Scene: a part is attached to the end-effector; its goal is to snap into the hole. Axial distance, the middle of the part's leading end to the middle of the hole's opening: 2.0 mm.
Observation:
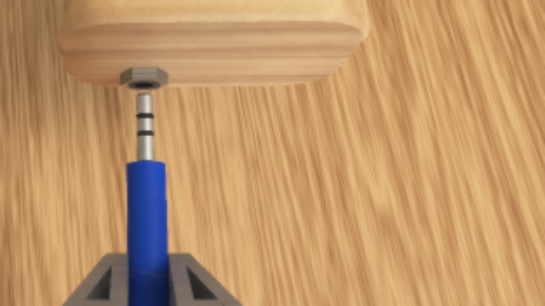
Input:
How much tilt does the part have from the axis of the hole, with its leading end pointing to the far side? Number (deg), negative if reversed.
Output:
0
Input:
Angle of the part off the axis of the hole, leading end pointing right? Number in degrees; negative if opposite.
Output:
0
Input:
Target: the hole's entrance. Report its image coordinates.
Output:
[144, 85]
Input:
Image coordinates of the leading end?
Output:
[144, 94]
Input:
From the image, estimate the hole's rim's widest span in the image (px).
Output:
19 px
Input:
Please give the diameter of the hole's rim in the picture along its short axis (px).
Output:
5 px
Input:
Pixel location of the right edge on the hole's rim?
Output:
[153, 84]
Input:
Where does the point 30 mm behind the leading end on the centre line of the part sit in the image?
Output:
[147, 250]
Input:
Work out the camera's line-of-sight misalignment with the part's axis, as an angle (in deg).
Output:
75 degrees
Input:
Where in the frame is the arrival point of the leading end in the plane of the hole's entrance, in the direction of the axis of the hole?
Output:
[144, 85]
